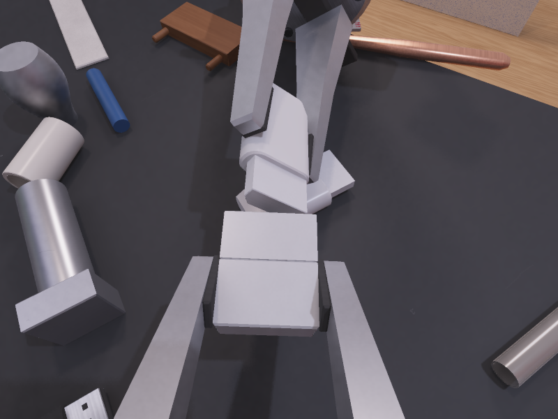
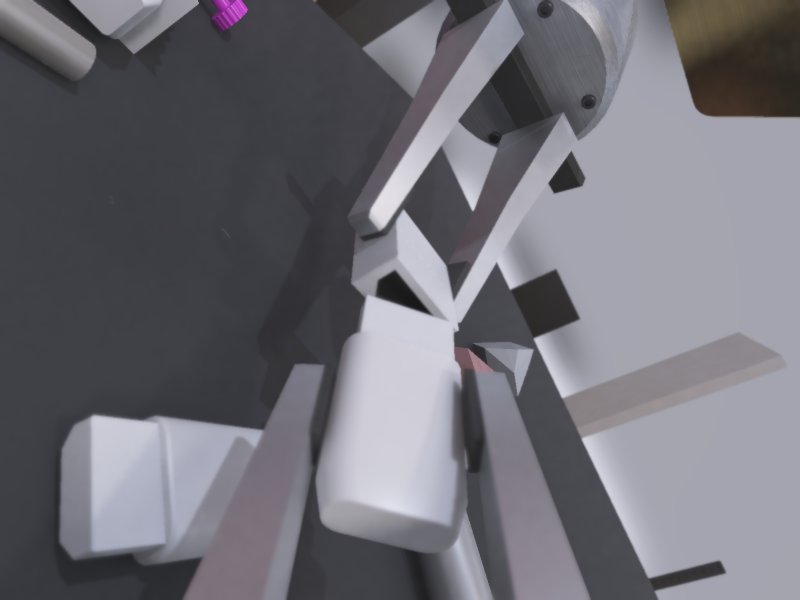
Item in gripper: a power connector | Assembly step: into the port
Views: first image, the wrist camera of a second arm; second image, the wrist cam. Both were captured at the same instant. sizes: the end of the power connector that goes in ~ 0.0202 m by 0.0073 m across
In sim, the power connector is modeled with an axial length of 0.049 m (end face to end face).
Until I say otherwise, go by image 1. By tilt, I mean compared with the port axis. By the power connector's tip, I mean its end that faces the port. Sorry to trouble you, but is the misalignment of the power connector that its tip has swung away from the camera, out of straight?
No

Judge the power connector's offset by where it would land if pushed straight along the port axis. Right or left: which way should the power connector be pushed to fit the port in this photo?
It should be pushed to the left.

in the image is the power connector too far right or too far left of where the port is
too far right
